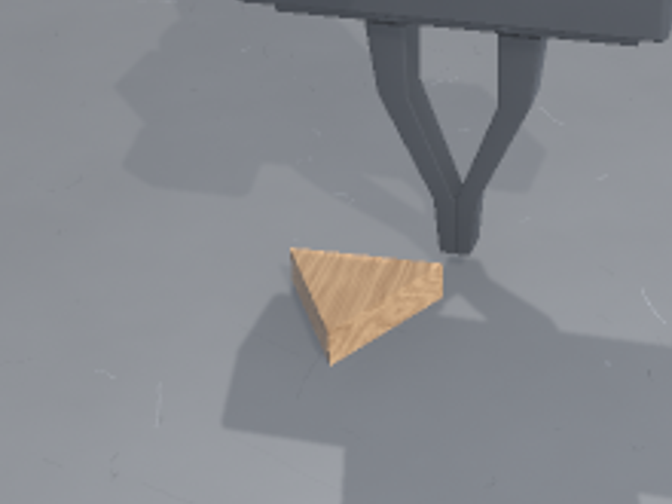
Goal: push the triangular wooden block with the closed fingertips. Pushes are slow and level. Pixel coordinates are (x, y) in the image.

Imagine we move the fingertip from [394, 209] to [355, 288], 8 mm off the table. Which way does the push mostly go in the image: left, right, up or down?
down

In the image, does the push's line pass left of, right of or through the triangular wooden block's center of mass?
Through it

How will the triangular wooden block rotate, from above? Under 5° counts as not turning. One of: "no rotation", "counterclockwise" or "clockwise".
no rotation
